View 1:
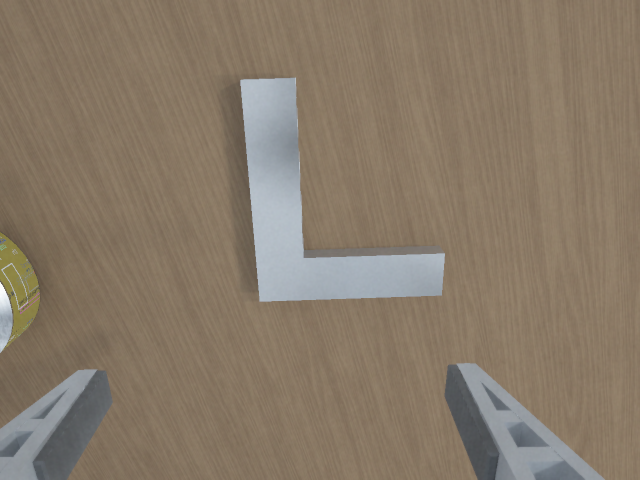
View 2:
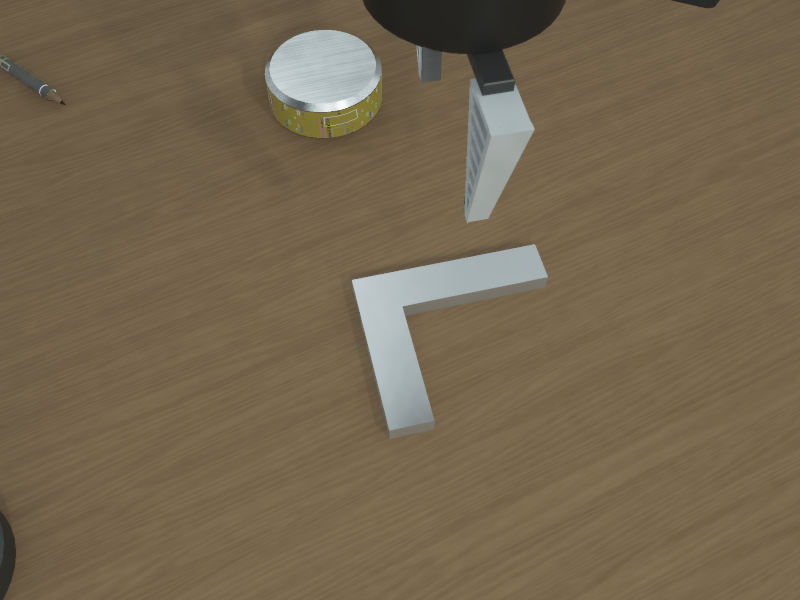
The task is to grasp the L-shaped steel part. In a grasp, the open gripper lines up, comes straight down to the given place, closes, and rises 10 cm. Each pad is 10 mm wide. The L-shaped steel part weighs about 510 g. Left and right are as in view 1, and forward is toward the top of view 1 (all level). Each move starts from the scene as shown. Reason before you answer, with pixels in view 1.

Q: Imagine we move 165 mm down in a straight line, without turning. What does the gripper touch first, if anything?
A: Path of the gripper's tip: (278, 382) to (298, 202)
Height above the table: 151 mm to -14 mm
After 152 mm, a finger hits the table at (375, 215).
Answer: The table

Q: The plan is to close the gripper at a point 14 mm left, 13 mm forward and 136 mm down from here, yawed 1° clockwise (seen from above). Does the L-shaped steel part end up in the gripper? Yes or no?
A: Open fingertips: (187, 195) and (350, 195)
Their height above the table: 16 mm
Way in: clear.
Between the pads: nothing. They close 4 mm short of it.
Answer: No
